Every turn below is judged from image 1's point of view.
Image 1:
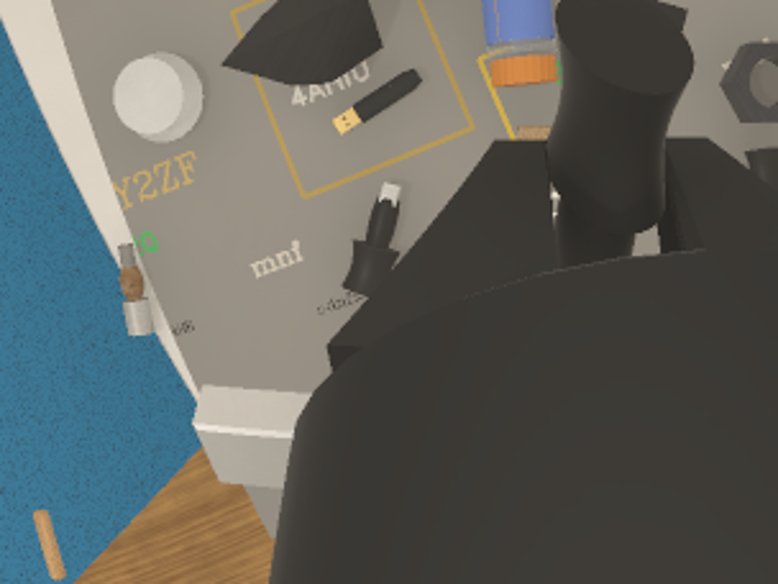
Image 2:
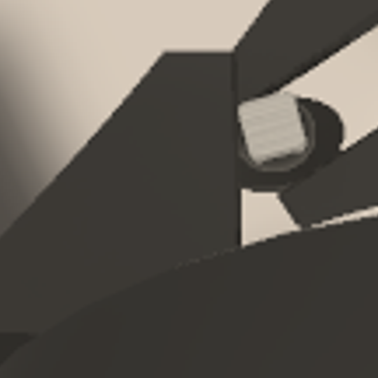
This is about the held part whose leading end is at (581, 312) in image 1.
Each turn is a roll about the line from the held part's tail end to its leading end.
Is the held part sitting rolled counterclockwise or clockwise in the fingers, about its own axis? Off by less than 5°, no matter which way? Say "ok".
counterclockwise
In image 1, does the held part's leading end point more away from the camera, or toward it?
away
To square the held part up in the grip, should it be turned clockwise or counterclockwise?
clockwise
